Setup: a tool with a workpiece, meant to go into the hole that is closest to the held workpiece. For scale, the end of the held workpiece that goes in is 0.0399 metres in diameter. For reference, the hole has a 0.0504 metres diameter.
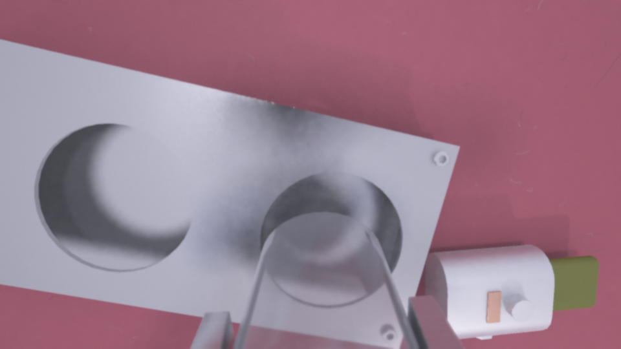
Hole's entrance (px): [332, 242]
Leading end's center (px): [321, 261]
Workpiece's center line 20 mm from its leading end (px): [323, 310]
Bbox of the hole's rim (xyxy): [259, 172, 402, 308]
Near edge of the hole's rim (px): [312, 174]
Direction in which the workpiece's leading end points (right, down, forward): [0.00, -0.50, 0.87]
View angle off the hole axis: 23°
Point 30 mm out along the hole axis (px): [346, 283]
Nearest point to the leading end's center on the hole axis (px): [335, 250]
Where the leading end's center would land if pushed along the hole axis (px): [319, 252]
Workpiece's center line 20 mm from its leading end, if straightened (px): [329, 291]
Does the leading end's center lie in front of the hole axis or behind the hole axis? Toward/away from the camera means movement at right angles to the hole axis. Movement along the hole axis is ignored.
Behind
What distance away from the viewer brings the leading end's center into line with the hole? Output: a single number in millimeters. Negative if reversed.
-2.2
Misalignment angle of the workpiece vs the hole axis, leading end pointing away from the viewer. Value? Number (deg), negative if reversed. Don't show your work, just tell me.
-17
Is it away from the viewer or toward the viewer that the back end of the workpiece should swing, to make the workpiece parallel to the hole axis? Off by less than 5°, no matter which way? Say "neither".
Toward
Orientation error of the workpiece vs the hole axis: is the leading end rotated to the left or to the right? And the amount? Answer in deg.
9° right
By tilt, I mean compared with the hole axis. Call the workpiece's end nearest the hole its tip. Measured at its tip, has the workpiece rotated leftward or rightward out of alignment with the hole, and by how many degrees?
Rightward, 9°
